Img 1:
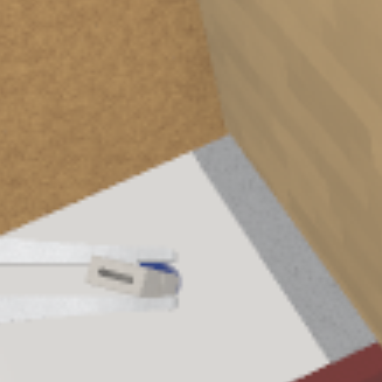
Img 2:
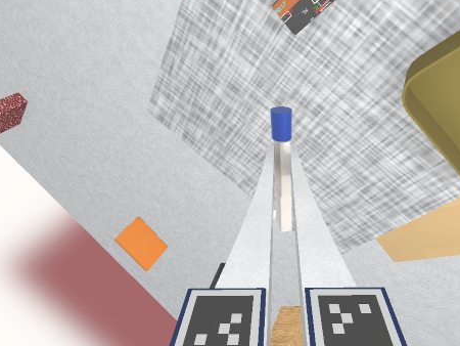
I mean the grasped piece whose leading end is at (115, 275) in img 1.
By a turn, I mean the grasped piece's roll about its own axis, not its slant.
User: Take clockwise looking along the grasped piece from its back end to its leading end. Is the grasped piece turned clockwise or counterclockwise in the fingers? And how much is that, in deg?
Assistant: 15° counterclockwise
